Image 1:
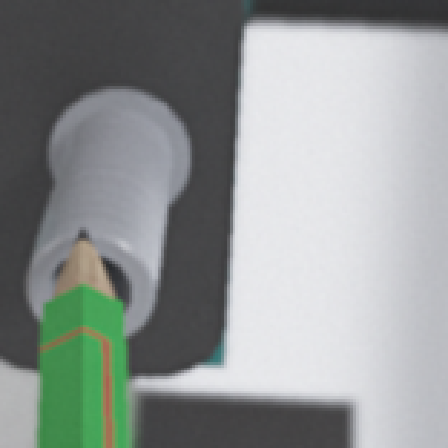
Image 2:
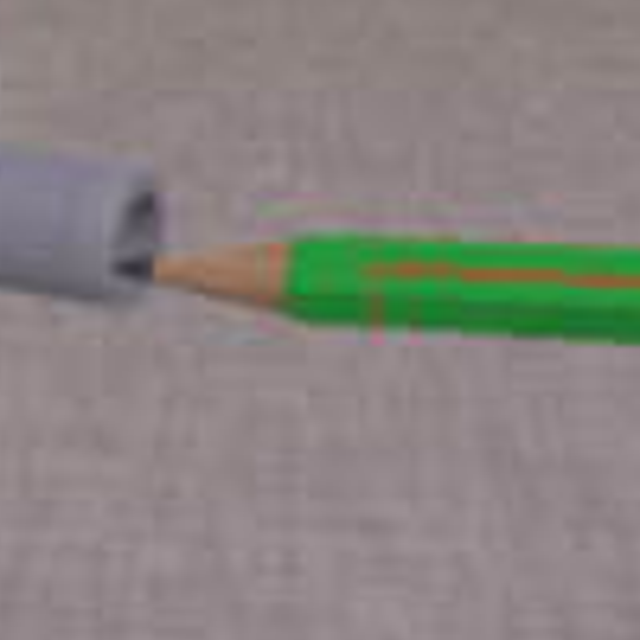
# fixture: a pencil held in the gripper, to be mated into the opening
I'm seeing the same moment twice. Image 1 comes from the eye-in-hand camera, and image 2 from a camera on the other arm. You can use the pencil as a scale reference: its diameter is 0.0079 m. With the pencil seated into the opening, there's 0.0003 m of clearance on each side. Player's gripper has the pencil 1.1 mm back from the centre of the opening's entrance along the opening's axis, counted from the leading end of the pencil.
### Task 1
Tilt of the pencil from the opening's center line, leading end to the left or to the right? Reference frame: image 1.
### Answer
left

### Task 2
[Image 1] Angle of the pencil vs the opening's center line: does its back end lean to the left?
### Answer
no

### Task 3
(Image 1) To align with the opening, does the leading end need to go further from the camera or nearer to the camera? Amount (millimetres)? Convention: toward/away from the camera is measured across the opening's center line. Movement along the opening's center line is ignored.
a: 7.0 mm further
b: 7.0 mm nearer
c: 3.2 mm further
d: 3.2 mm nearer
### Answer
a
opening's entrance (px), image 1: [90, 291]
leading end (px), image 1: [83, 231]
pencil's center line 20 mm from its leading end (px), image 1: [83, 339]
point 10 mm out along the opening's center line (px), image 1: [78, 344]
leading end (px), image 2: [112, 267]
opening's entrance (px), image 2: [139, 240]
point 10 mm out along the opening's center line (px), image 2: [243, 258]
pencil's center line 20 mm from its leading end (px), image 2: [330, 279]
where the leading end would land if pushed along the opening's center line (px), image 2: [101, 265]
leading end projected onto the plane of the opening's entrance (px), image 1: [84, 226]
